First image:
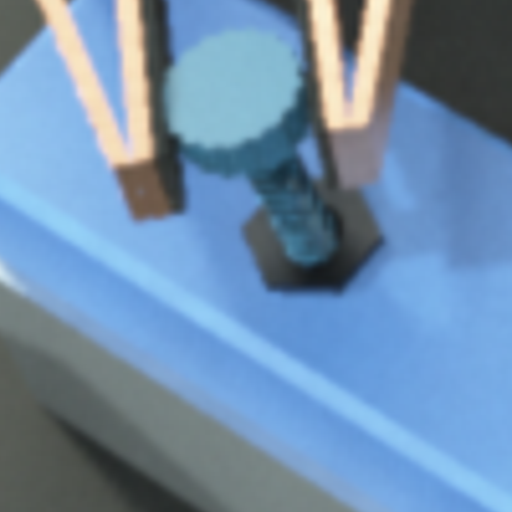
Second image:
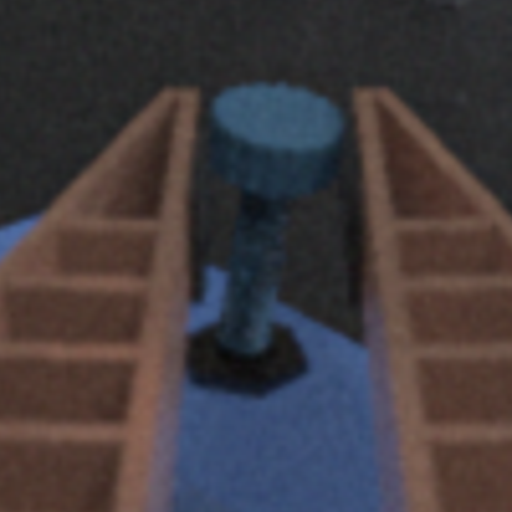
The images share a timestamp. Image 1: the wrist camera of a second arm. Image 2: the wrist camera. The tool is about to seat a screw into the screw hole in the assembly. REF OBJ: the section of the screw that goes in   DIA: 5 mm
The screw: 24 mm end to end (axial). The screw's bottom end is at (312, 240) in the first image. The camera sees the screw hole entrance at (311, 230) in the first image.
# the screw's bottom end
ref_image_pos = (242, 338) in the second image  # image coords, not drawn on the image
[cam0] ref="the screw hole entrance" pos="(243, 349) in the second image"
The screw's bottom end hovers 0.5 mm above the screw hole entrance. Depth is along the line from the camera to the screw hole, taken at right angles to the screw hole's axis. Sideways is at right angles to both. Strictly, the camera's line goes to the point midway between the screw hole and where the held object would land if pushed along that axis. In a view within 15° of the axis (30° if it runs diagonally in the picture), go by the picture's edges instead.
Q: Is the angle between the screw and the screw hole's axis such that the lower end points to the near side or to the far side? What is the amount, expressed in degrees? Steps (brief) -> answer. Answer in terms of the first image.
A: Lower end at (312, 240)
20 mm back along its center line: (246, 117)
If it were straight, that would be at (274, 125)
The difference has a component of 17.6 px to the far side
At about 10.06 px/mm, that's 17.6 / 10.06 = 1.7 mm
Its rear end leans asin(1.7 / 20) = 5° that way, so its lower end points to the near side
Final answer: Near side, 5°
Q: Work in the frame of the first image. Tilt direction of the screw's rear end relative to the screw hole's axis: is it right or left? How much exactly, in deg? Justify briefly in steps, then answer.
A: Lower end at (312, 240)
20 mm back along its center line: (246, 117)
If it were straight, that would be at (274, 125)
The difference has a component of 24.7 px left
At about 12.27 px/mm, that's 24.7 / 12.27 = 2.0 mm
Its rear end leans asin(2.0 / 20) = 6° that way, so its lower end points right
Final answer: Left, 6°
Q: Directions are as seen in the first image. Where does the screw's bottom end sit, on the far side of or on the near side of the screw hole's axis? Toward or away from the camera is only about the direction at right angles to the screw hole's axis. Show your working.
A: The first image: lower end at (312, 240), screw hole at (311, 230)
The second image: lower end at (242, 338), screw hole at (243, 349)
Let g be the gap along the axis, d the offset away from the first image's camera, and s the offset to the right in the first image
s ≈ -0.2 mm
In the first image it looks -0.9 mm out along the axis: 0.51 g + 0.86 d = -0.9
In the second image it looks 1.1 mm out along the axis: 0.84 g - 0.53 d - 0.09 s = 1.1
Solving: g = 0.5 mm, d = -1.3 mm
Final answer: Near side
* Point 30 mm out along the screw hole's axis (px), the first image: (252, 51)
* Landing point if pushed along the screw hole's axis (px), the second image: (242, 341)
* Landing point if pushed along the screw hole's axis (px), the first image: (313, 242)
